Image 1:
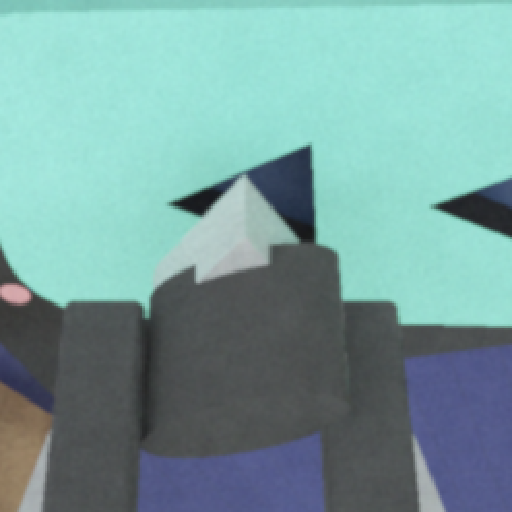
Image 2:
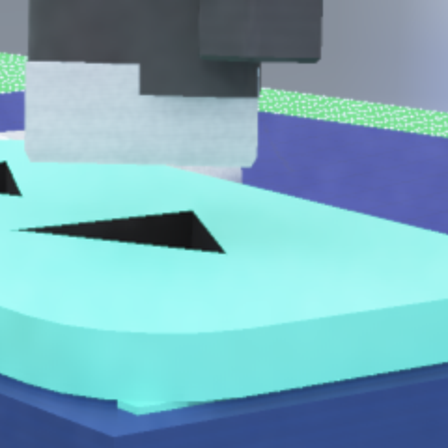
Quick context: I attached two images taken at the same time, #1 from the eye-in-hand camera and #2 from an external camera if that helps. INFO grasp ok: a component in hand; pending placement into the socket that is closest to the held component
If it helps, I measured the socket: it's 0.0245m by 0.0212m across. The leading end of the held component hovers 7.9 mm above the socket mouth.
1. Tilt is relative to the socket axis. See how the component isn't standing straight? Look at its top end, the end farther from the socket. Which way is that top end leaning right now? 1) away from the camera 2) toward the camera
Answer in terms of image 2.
1

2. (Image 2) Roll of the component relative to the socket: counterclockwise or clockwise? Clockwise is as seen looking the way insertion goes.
counterclockwise

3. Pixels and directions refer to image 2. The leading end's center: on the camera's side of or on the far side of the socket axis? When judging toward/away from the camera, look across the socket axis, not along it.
camera's side

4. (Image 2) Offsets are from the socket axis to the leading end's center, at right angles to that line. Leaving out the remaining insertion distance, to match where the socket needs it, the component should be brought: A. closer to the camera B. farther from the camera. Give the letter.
B
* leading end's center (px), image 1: (240, 237)
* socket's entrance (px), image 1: (264, 205)
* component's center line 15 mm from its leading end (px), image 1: (241, 334)
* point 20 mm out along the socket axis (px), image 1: (251, 323)
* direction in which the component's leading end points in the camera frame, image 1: [0.00, -0.81, 0.59]
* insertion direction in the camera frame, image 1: [0.10, -0.77, 0.62]
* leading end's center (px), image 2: (140, 161)
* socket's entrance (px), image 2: (143, 230)
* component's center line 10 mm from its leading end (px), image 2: (142, 63)
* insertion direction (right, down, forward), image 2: [-0.04, 0.96, 0.29]
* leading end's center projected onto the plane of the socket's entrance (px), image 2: (138, 236)
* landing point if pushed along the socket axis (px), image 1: (245, 193)
